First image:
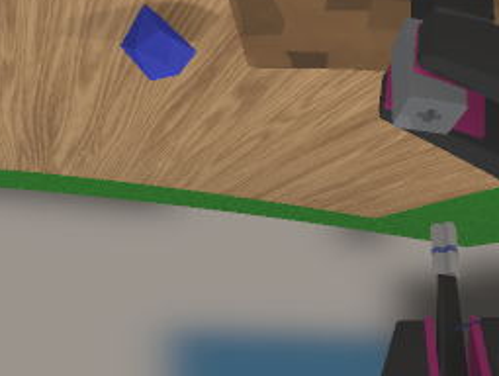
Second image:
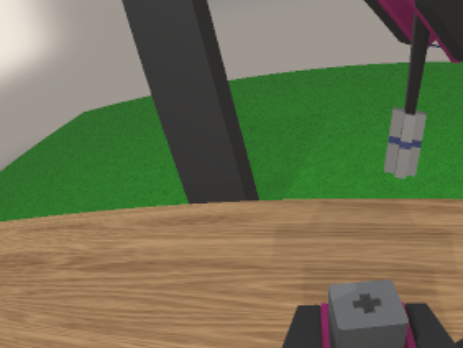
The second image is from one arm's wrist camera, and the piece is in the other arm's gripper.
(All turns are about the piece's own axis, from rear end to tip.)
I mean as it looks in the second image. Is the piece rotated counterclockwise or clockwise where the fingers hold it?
Clockwise
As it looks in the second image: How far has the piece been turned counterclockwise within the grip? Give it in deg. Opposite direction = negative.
-32
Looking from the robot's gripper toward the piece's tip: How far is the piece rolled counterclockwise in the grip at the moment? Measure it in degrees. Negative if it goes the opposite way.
-32
